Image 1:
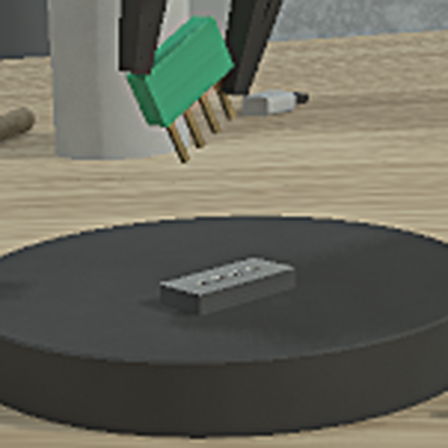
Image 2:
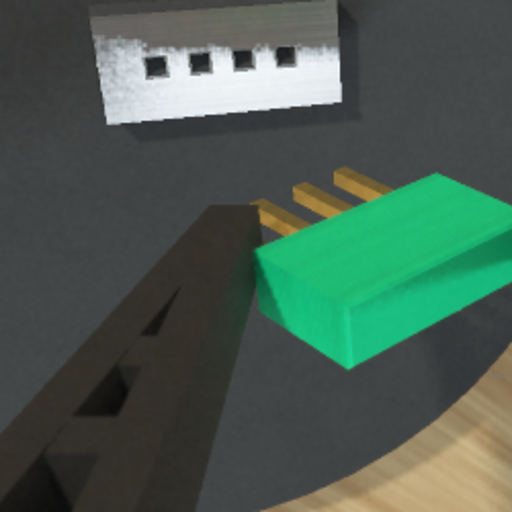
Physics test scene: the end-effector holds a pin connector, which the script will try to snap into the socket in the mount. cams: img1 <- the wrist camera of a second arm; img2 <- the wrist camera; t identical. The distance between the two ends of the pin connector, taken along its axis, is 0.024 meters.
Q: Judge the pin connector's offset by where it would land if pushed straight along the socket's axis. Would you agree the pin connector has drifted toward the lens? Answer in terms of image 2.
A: No
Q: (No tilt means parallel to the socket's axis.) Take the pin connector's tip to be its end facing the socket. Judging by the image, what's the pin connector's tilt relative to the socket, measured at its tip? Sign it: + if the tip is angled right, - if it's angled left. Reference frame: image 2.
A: -27.0°
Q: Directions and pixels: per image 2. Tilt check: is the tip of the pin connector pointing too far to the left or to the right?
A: left
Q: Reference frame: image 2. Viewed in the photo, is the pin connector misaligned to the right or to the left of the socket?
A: Right
